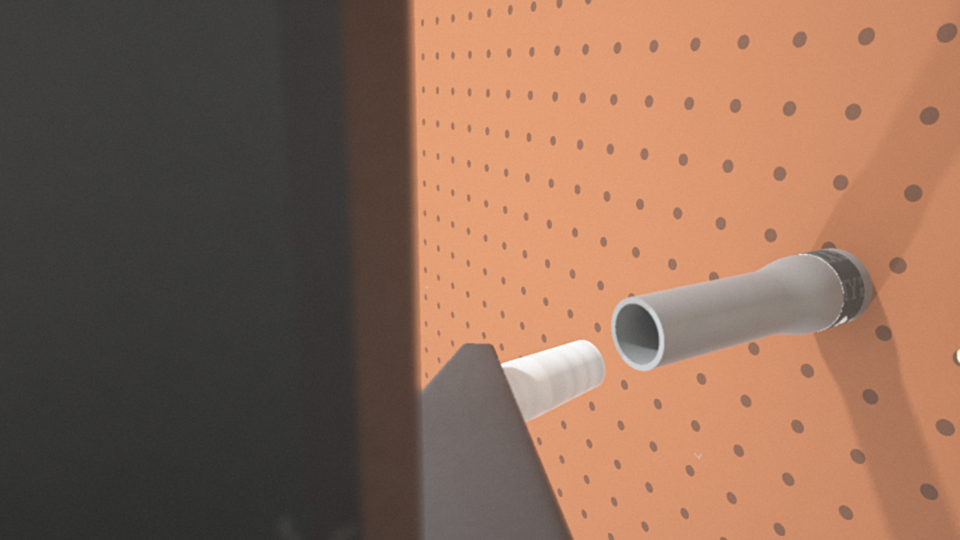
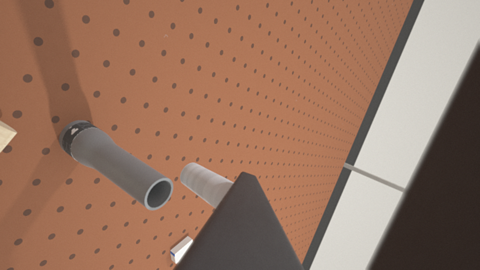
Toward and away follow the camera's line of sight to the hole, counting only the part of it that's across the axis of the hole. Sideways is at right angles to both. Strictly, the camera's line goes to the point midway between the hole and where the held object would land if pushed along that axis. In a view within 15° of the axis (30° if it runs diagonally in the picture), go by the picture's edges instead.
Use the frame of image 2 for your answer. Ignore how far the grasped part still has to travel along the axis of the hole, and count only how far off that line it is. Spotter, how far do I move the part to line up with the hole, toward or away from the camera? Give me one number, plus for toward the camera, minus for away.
+7.2 mm

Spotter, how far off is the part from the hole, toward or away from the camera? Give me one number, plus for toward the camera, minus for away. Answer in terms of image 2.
-7.2 mm

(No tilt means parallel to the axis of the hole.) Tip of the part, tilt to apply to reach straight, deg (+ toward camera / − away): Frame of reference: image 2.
7°

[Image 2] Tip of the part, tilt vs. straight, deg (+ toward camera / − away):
-7°

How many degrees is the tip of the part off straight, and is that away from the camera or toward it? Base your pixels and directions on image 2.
7°, away from the camera

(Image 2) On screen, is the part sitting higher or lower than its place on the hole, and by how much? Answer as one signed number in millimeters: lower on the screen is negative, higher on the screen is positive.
+16.2 mm

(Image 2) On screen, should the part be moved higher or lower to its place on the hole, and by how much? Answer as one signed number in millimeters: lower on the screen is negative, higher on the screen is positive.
-16.2 mm

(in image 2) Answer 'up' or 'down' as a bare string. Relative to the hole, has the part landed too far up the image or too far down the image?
up
